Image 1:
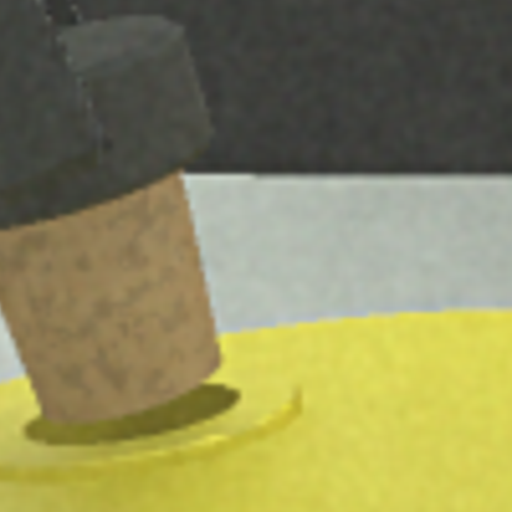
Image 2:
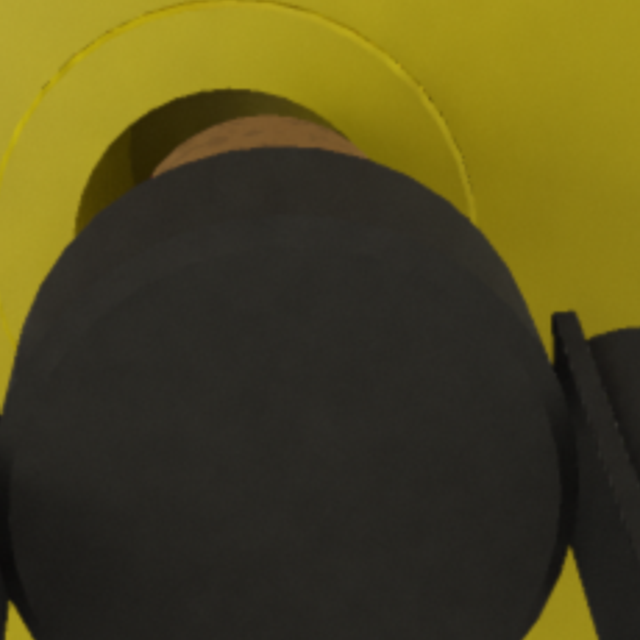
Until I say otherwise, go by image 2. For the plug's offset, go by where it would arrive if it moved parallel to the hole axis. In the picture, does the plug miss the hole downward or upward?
It misses upward in the picture.
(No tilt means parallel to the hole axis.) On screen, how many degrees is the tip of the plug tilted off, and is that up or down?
7°, up
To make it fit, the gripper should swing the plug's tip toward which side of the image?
Right
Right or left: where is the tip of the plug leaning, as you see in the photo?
left
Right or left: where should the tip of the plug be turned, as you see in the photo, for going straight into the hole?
right
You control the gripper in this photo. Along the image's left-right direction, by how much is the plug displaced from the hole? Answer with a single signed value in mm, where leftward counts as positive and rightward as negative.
-2.2 mm
